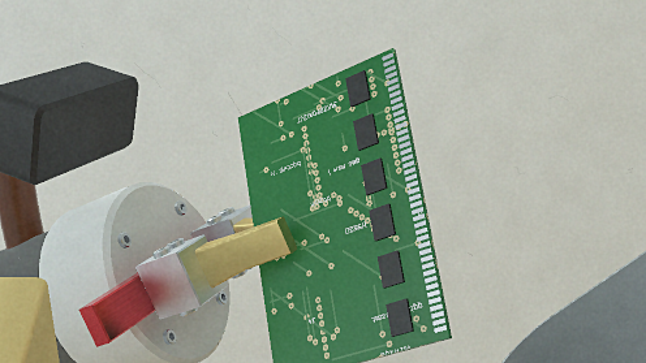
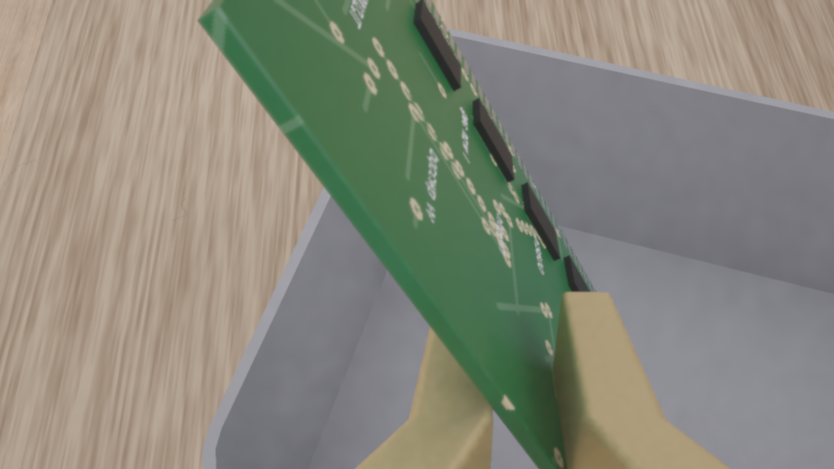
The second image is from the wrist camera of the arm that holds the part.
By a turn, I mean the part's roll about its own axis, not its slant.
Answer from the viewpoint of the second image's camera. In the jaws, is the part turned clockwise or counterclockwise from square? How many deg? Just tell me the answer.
Counterclockwise, 30°
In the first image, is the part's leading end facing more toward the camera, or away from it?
Toward
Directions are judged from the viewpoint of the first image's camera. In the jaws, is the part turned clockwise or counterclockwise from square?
Clockwise
